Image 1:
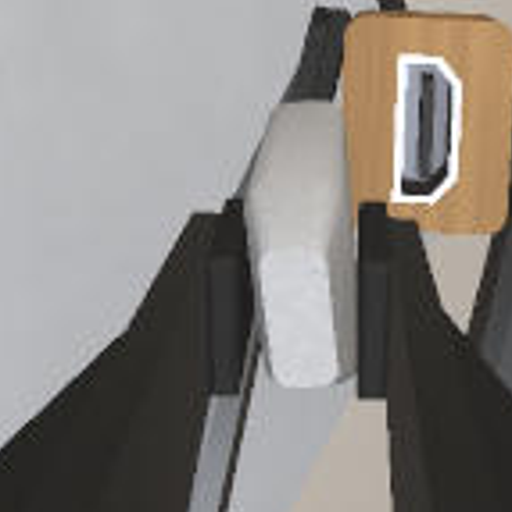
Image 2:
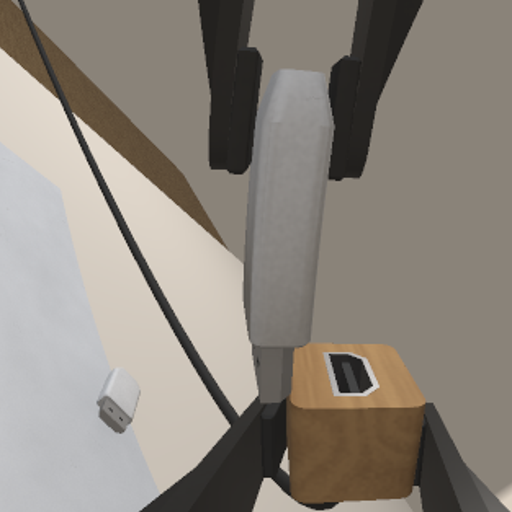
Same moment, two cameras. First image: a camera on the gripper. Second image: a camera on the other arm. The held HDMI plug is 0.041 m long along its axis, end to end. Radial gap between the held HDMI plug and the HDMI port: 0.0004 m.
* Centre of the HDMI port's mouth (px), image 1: [427, 130]
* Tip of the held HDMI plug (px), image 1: [315, 160]
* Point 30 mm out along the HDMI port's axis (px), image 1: [441, 186]
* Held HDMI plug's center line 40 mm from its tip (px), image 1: [300, 311]
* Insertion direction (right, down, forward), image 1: [-0.01, -0.20, 0.98]
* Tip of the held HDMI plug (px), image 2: [271, 377]
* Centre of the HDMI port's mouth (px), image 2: [350, 372]
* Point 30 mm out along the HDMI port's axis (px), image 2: [366, 174]
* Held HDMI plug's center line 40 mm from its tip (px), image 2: [295, 85]
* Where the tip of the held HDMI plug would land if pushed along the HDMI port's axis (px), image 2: [271, 382]
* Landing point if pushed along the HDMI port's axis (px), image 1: [315, 158]
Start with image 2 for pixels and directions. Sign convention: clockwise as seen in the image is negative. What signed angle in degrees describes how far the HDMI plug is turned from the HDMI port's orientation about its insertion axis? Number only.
7
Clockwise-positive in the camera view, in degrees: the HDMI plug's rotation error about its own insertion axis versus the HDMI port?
-7°
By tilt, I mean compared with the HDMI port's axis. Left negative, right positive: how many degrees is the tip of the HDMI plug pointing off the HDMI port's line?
-3°
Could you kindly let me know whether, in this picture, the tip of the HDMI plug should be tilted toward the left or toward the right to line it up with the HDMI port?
The tip should be tilted toward the right.
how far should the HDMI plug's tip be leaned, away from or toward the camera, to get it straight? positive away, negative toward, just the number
-6°
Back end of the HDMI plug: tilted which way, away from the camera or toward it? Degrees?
Toward the camera, 6°
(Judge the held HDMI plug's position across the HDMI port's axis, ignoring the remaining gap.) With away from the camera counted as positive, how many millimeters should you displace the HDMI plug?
4.7 mm
